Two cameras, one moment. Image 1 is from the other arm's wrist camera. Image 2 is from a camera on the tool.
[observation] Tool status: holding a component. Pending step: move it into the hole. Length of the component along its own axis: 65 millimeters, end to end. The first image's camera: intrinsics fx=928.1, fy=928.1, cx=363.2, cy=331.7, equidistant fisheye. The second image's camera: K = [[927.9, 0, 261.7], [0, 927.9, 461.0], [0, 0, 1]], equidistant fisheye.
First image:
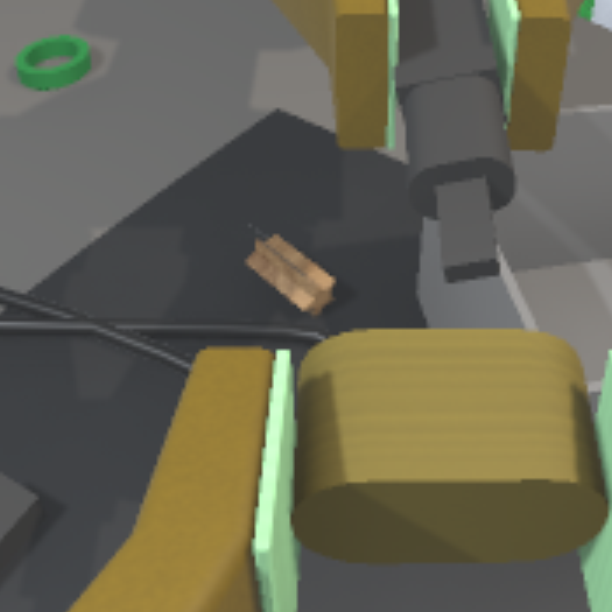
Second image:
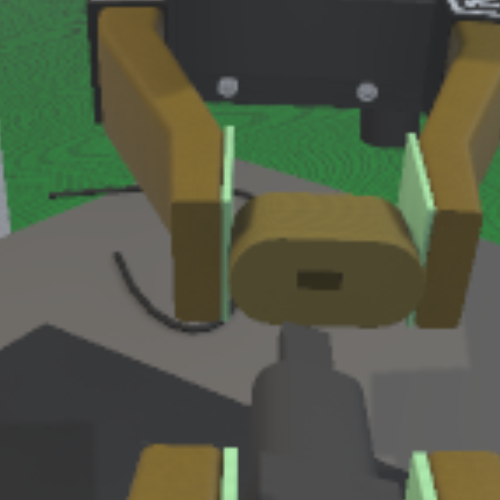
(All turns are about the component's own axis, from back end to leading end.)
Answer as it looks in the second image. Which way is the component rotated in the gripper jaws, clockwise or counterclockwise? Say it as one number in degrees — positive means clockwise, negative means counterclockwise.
14
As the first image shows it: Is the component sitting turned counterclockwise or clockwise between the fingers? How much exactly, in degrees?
counterclockwise, 14 deg
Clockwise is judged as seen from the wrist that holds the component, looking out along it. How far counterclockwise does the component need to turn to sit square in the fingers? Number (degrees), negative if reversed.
14
